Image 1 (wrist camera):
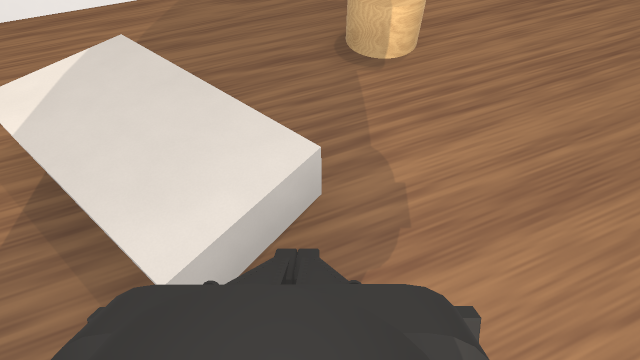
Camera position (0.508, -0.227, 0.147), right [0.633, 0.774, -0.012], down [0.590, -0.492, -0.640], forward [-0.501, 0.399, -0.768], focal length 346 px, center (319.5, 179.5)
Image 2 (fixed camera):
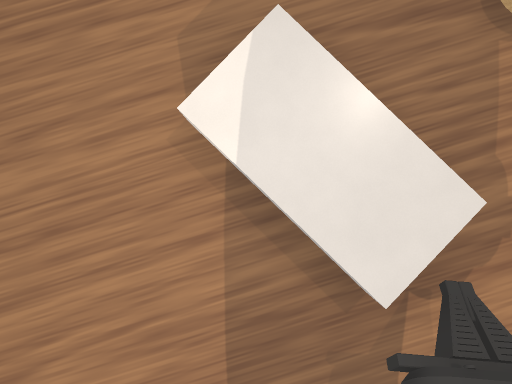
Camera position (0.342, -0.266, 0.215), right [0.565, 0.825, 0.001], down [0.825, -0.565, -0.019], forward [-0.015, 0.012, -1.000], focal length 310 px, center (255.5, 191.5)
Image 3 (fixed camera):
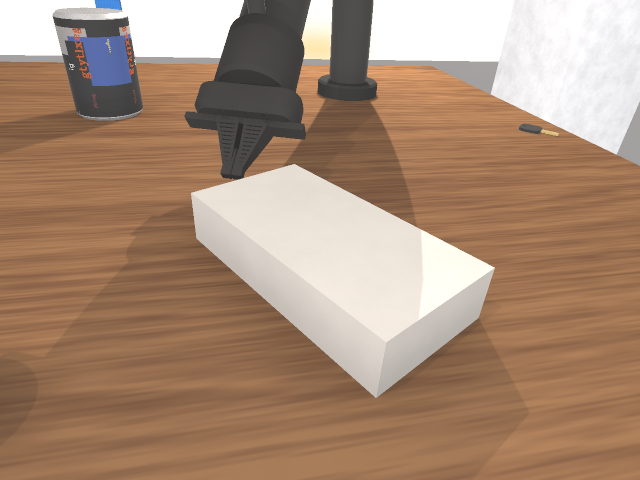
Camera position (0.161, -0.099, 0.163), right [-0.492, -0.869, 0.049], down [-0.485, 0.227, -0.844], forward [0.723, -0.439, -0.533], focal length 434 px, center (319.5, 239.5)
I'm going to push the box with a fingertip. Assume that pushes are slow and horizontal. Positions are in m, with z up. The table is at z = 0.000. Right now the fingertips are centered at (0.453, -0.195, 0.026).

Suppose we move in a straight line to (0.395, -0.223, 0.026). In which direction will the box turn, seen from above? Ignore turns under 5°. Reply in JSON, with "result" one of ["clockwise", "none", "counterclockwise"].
{"result": "clockwise"}

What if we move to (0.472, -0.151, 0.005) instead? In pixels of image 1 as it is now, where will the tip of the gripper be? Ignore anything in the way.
(404, 249)

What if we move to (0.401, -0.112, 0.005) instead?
(359, 132)
